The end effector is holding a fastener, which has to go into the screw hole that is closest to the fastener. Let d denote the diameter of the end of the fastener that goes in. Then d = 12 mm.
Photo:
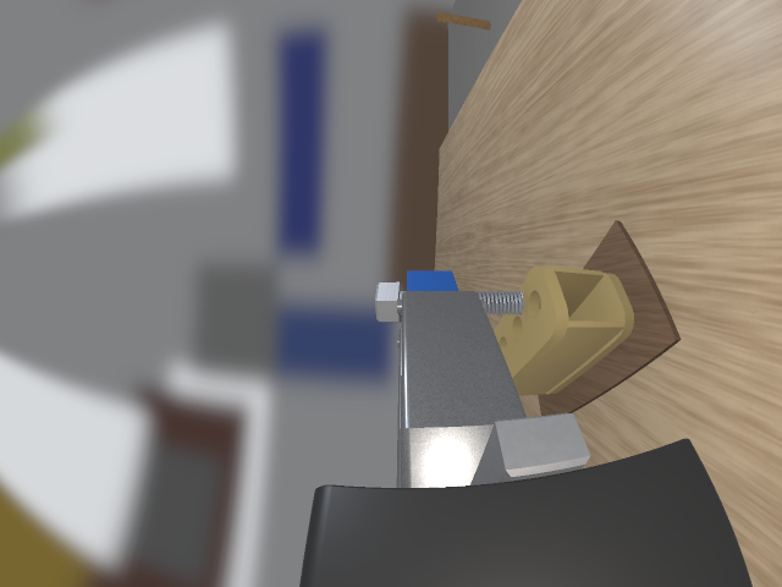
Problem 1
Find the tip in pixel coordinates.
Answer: (521, 302)
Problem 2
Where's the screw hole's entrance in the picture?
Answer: (534, 304)
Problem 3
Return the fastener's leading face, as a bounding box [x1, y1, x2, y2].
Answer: [518, 291, 524, 314]
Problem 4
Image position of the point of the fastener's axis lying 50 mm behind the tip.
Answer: (420, 302)
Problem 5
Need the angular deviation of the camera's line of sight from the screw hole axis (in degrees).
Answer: 62°
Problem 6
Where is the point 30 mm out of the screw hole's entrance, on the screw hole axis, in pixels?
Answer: (475, 302)
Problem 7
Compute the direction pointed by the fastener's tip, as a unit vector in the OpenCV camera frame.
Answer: [0.99, 0.00, -0.13]
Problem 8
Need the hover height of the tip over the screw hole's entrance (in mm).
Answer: 3.7 mm
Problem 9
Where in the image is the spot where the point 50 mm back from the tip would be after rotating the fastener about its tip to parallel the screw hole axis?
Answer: (420, 298)
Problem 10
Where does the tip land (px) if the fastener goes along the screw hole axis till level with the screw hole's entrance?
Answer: (527, 303)
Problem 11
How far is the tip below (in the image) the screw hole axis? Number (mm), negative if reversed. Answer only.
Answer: -0.6
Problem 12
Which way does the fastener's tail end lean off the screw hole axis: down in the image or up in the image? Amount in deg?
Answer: down, 2°
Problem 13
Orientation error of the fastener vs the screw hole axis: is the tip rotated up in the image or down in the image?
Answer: up
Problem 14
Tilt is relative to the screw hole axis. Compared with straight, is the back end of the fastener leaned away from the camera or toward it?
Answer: Away from the camera
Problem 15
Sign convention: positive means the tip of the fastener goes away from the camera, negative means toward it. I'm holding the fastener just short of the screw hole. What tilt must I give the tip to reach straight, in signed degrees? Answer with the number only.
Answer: 11
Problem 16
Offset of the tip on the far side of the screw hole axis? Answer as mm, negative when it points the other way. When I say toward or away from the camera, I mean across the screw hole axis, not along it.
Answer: 6.8
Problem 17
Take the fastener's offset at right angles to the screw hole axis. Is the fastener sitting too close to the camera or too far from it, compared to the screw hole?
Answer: Too far
